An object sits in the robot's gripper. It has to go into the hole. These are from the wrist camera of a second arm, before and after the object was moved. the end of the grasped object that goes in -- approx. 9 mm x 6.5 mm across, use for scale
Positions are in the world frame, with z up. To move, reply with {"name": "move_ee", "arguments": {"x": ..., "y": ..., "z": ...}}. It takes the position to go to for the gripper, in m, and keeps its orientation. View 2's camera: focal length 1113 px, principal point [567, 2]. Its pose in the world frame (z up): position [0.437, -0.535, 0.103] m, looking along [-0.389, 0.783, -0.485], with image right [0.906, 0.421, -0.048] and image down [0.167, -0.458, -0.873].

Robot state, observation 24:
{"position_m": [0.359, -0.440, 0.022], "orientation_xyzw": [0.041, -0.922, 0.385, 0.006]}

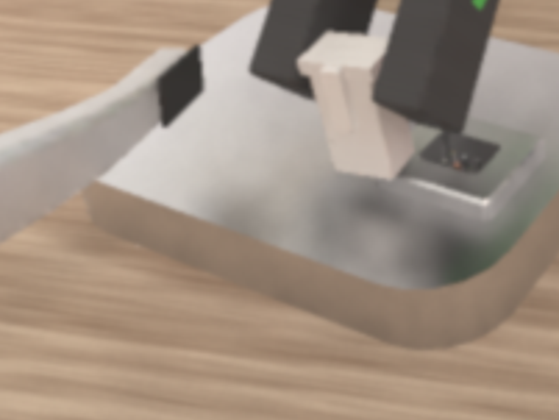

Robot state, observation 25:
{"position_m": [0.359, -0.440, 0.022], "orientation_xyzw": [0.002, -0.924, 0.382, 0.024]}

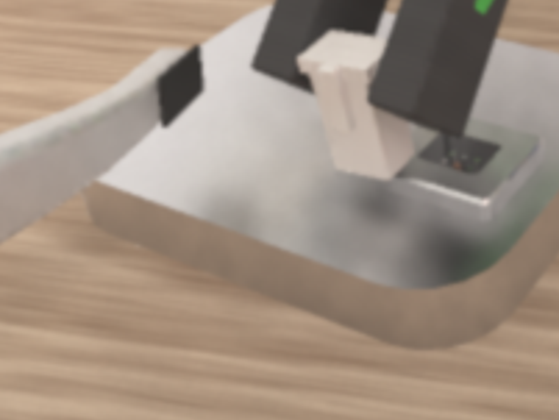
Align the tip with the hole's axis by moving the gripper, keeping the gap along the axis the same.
{"name": "move_ee", "arguments": {"x": 0.368, "y": -0.433, "z": 0.022}}
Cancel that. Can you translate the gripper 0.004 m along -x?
{"name": "move_ee", "arguments": {"x": 0.355, "y": -0.440, "z": 0.022}}
